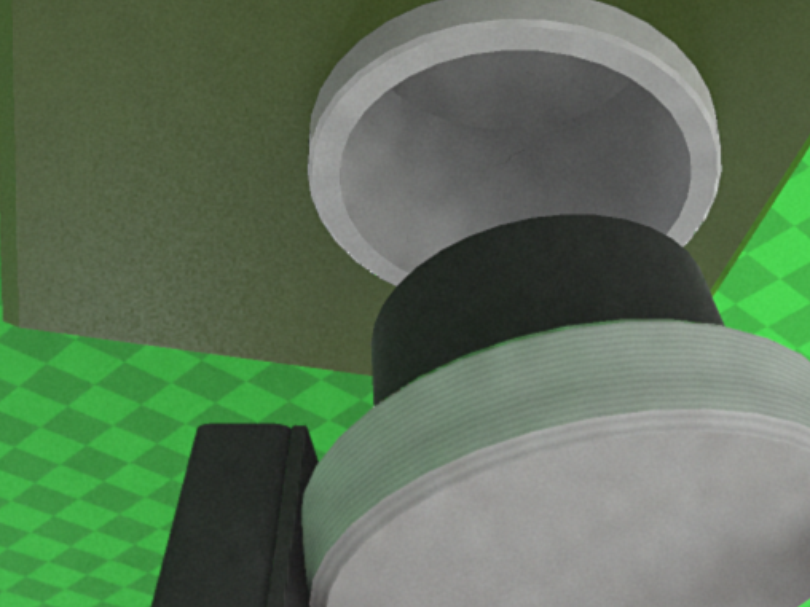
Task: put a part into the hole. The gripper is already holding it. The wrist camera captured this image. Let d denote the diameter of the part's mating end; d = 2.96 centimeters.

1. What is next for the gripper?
Tilt the part's rear end 8° left, pivoting on its leading end. Move the part 1 mm left and 1 mm closer to the camera. Then push it straight in.
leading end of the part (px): (541, 331)
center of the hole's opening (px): (516, 186)
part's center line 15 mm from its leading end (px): (577, 486)
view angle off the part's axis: 53°
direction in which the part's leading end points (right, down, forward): [-0.20, -0.83, 0.51]
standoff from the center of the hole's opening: 15 mm
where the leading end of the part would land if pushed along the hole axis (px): (533, 193)
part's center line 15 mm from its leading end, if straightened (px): (550, 489)
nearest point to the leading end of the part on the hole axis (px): (523, 325)
